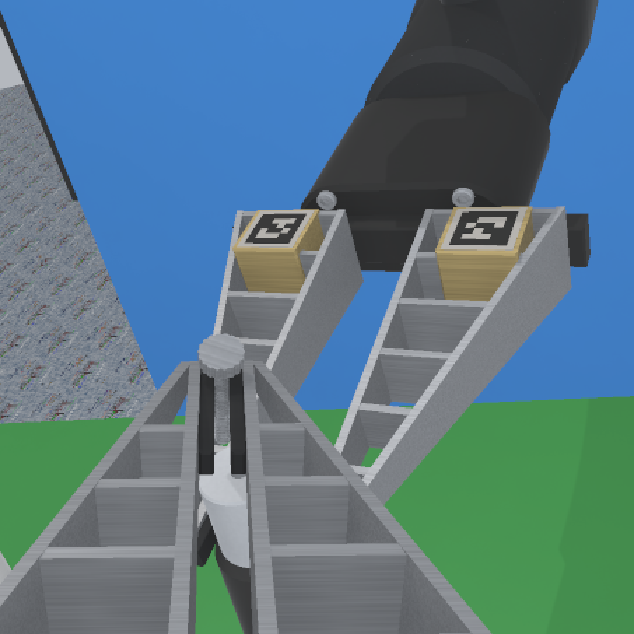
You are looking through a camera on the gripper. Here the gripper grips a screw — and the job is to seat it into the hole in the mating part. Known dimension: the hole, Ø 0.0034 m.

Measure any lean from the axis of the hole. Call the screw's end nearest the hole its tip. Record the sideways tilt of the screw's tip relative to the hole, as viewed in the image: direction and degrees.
Left, 10°
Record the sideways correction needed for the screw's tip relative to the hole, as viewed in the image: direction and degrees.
Right, 10°
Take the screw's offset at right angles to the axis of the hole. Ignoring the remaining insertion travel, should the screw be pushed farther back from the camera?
No.
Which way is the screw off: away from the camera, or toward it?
away
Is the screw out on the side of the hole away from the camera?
Yes
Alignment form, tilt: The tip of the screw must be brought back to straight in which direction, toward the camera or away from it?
The tip must be brought back 20° toward the camera.
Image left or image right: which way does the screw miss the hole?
Image left
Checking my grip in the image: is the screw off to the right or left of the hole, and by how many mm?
Left, 1.0 mm
